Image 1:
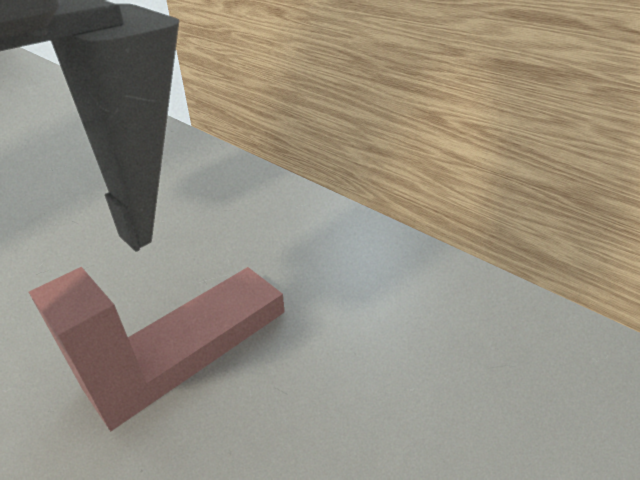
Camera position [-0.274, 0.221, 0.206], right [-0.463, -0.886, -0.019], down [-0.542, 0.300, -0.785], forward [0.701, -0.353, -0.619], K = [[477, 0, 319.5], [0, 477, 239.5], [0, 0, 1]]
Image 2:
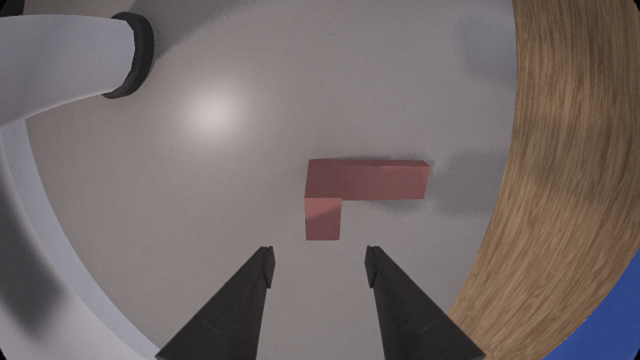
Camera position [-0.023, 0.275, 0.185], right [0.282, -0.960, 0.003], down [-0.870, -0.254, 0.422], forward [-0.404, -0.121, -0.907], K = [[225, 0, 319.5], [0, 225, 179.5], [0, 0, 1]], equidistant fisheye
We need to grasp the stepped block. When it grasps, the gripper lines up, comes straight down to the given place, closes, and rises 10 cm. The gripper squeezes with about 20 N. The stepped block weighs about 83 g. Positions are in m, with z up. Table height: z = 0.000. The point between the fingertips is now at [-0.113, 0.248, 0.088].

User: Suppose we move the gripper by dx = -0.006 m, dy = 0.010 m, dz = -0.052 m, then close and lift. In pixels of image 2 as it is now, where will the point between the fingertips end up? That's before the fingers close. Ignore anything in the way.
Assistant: [305, 211]

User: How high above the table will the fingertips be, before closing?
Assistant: 0.036 m

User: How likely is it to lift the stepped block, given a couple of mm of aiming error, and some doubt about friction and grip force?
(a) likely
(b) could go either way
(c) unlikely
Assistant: a
